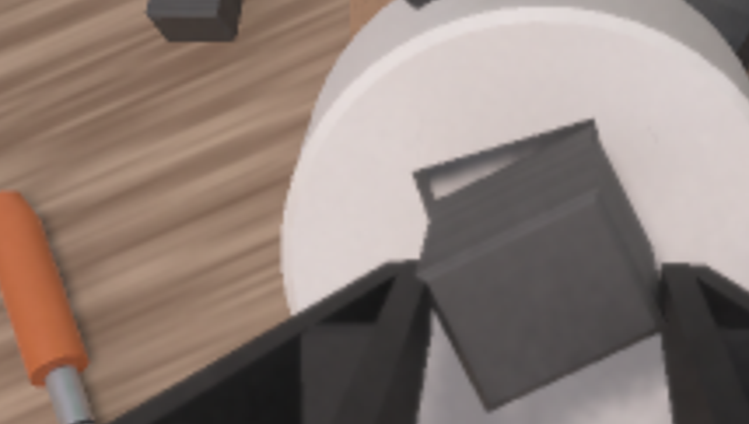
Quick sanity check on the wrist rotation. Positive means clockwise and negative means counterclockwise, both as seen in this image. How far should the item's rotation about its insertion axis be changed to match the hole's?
9°
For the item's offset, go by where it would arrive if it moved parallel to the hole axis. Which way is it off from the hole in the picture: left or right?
Right
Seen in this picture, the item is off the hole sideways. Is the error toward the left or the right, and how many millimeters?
Toward the right, 1.6 mm
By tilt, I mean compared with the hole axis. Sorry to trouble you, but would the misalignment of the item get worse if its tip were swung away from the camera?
Yes
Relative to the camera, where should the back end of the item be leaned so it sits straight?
Away from the camera
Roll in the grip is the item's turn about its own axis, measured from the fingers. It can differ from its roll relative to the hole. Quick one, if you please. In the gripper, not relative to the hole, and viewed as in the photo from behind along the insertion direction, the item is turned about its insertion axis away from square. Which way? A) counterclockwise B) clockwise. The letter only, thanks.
A
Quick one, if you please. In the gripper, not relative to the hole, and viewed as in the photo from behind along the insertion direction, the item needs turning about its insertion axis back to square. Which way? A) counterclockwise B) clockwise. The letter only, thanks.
B
